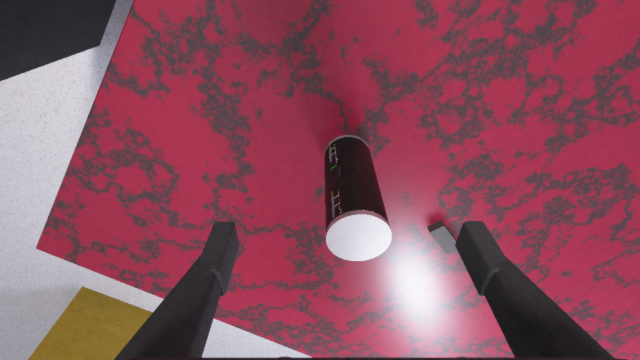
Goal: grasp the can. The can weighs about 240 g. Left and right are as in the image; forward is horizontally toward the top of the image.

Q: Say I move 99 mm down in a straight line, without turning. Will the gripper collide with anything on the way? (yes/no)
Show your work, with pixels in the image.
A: Path of the gripper's tip: (347, 233) to (336, 122)
Height above the table: 228 mm to 130 mm
Nothing is in the way.
Answer: no
